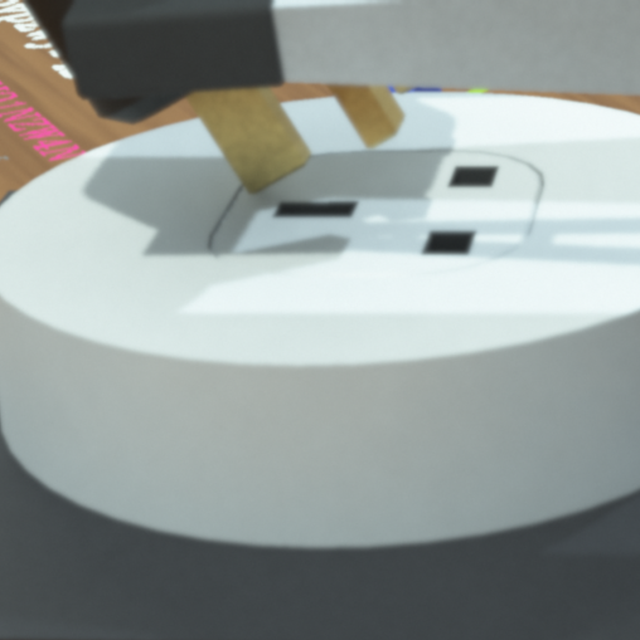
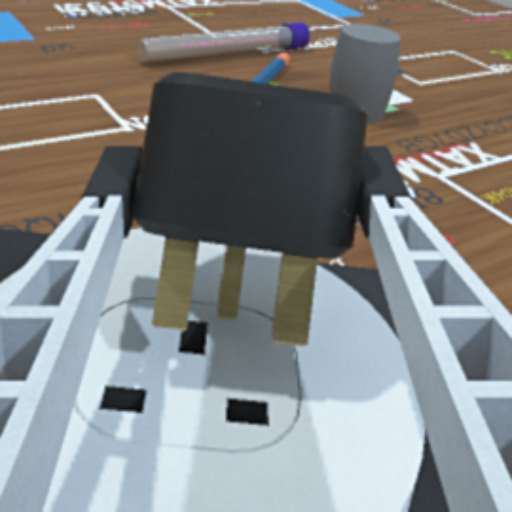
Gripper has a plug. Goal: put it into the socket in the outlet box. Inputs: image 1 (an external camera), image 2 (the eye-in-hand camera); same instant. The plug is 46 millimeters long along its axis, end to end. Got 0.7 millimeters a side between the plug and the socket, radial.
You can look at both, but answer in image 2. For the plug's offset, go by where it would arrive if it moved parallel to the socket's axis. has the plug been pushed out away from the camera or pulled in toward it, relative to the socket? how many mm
pushed out away from the camera, 6.1 mm
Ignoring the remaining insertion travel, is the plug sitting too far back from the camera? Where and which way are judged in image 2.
Yes.
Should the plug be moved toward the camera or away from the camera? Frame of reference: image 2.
toward the camera
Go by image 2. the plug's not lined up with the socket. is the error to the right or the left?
to the right
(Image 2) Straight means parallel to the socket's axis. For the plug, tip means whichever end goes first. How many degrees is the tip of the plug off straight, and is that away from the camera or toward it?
29°, toward the camera
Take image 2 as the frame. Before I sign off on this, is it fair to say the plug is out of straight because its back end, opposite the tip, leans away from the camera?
Yes
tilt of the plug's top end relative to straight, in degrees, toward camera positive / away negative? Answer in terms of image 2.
-29°
